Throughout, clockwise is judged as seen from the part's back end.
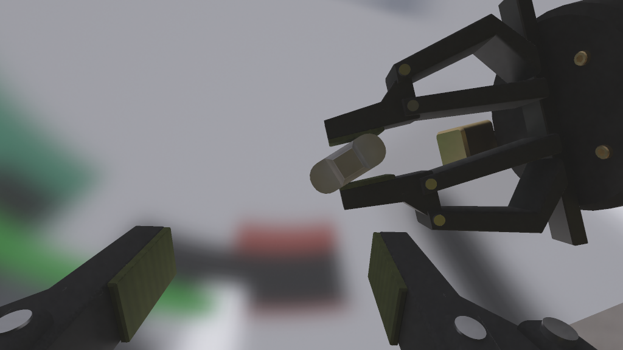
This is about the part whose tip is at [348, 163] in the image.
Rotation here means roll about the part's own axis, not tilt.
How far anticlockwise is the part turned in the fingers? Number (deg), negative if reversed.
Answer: -19
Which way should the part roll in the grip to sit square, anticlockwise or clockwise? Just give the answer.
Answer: anticlockwise
